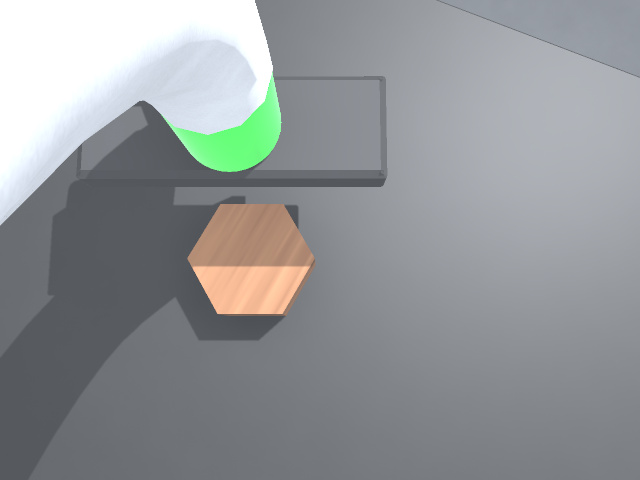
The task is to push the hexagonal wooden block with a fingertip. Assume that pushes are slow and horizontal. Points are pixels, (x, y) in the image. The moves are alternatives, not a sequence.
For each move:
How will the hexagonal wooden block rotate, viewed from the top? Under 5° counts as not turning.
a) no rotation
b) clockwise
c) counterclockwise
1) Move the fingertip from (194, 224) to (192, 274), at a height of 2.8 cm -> c
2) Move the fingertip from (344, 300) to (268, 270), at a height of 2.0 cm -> a
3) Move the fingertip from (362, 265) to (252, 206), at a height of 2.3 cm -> c
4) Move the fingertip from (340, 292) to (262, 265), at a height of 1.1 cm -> a
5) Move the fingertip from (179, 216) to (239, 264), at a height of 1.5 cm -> c
